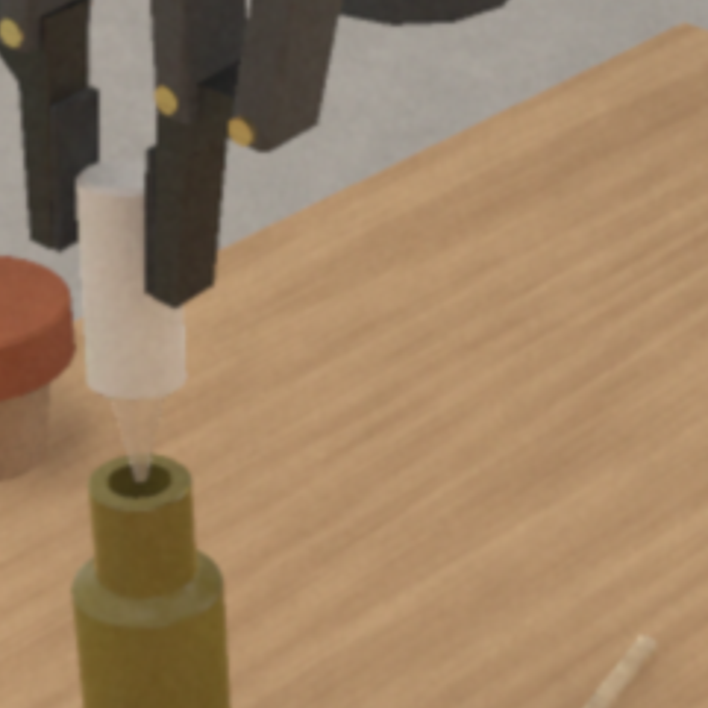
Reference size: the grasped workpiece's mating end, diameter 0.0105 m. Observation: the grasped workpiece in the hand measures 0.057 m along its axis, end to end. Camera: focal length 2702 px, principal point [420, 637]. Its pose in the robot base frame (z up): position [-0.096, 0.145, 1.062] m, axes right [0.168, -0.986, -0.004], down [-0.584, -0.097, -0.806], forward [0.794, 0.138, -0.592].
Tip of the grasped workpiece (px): [140, 479]
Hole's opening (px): [139, 480]
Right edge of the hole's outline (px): [172, 478]
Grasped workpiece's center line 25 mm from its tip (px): [135, 348]
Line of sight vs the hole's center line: 57 deg
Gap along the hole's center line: 0.0025 m
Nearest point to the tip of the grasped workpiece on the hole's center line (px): [138, 468]
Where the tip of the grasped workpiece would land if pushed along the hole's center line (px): [141, 491]
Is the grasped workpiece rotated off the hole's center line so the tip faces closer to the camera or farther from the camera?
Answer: Closer
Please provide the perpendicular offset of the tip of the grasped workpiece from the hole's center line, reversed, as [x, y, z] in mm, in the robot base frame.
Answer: [3.3, 1.2, 0.0]
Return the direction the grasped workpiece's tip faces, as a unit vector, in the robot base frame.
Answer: [-0.14, -0.01, -0.99]
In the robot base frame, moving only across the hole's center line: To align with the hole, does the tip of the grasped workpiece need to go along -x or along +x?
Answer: +x
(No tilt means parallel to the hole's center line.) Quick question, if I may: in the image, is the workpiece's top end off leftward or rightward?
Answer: It is off 2° rightward.
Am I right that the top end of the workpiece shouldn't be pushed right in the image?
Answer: Yes
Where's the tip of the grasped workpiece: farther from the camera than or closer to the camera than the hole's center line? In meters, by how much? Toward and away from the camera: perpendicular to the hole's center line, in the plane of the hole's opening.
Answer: 0.0035 m closer
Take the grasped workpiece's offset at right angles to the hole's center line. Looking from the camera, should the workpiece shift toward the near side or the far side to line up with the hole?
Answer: Far side
